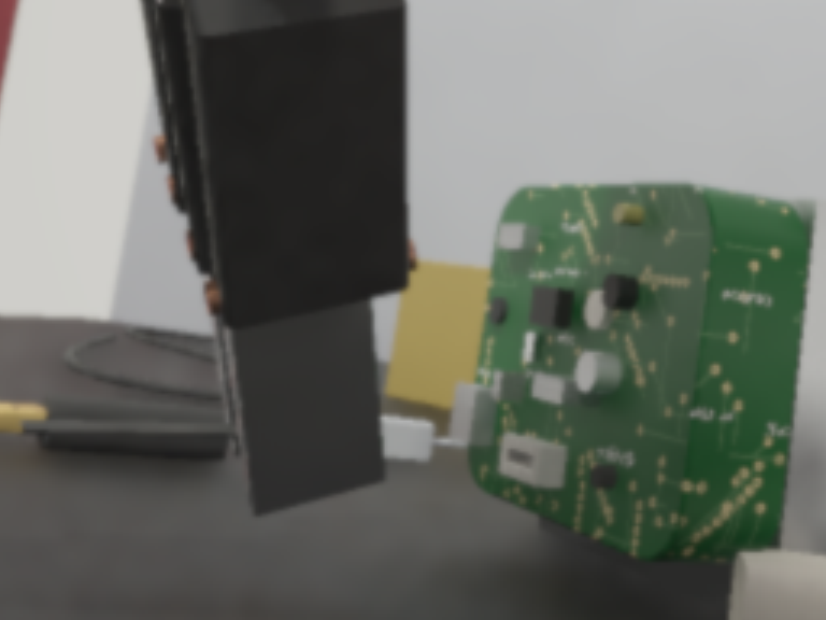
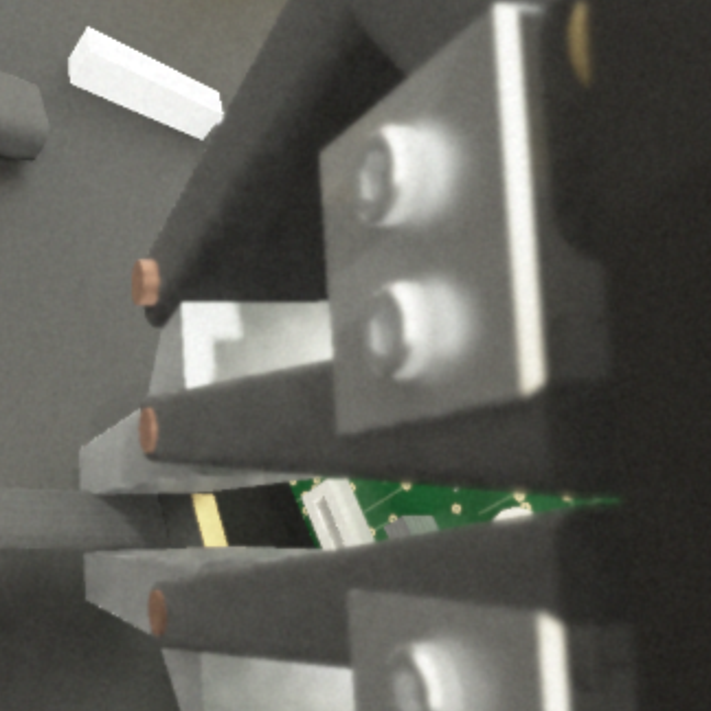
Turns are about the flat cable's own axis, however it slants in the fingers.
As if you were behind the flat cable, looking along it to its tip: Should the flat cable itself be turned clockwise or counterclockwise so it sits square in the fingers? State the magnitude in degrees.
clockwise, 23 degrees
